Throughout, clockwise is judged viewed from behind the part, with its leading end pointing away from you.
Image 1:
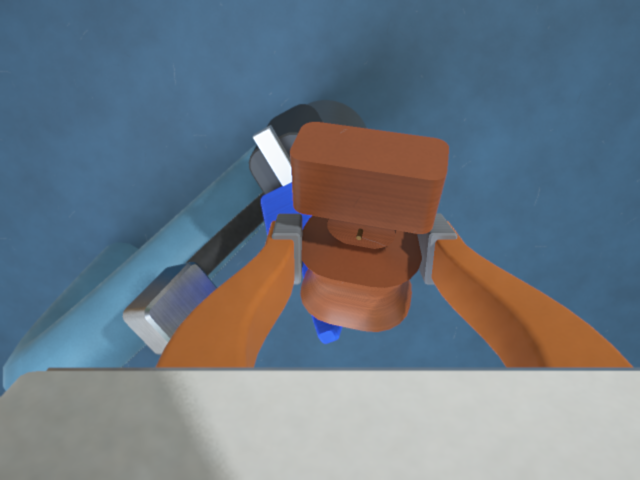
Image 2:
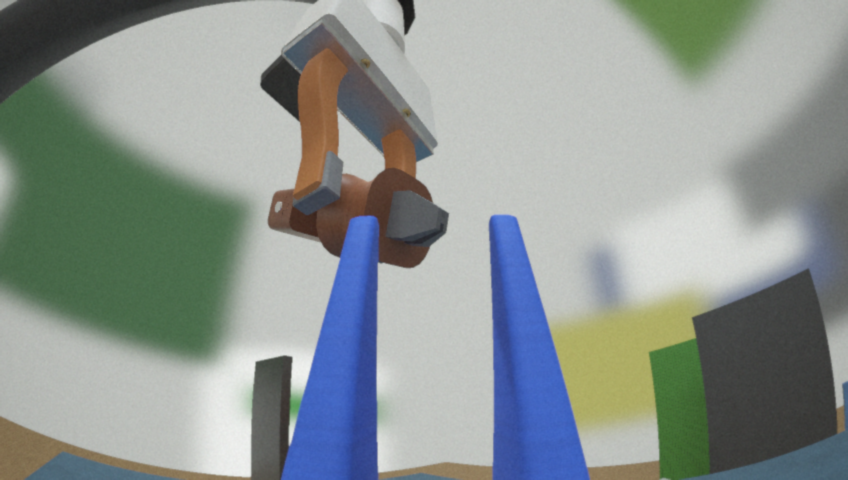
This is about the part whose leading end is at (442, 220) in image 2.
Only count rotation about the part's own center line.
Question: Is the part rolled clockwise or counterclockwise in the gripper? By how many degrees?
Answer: Clockwise, 14°
